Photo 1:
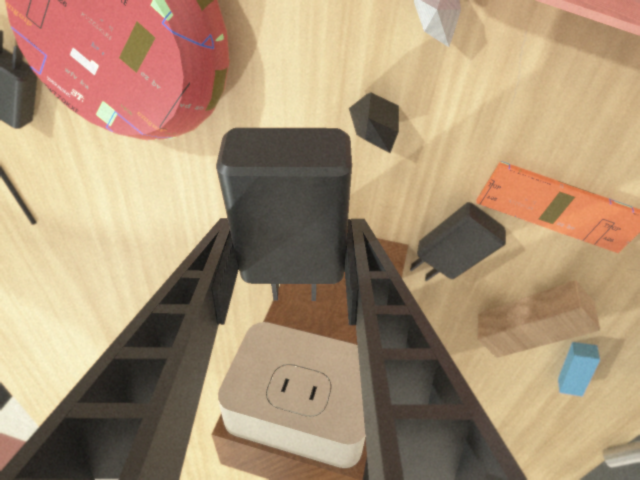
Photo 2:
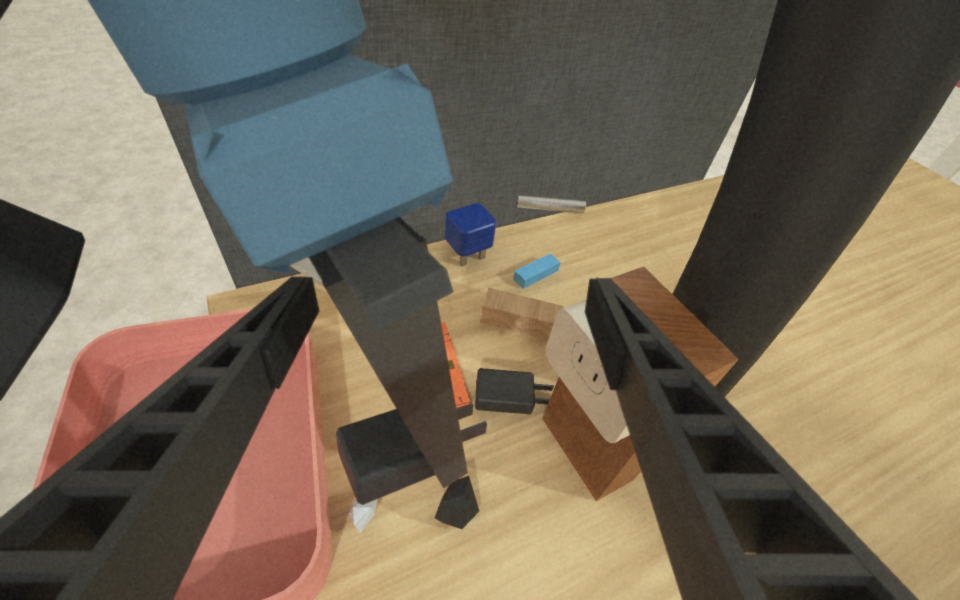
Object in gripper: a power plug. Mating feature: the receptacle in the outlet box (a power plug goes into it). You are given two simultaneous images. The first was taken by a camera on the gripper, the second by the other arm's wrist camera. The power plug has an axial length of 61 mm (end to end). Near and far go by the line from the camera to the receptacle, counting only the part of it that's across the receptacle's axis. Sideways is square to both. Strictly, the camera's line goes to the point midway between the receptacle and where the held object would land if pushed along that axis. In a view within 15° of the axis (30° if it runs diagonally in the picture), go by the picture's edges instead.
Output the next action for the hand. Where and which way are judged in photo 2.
Tilt the power plug's rear end 3° down in the image and 6° away from the camera, pivoting on its tip. Twist it 16° clockwise, as seen from its rear end. Shift the power plug 0.9 mm up in the image and 0.6 mm away from the camera. Then slide it straight in.
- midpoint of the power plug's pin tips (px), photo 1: [295, 293]
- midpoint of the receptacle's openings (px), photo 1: [299, 389]
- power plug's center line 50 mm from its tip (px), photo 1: [287, 182]
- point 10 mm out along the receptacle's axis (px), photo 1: [298, 377]
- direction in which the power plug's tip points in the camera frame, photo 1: [0.00, 0.65, 0.76]
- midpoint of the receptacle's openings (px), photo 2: [587, 368]
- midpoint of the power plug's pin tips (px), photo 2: [479, 417]
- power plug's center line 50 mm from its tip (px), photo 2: [373, 456]
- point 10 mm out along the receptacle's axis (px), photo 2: [572, 374]
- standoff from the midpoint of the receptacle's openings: 63.6 mm
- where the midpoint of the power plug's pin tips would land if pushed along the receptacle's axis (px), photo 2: [589, 369]
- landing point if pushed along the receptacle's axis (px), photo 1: [296, 388]
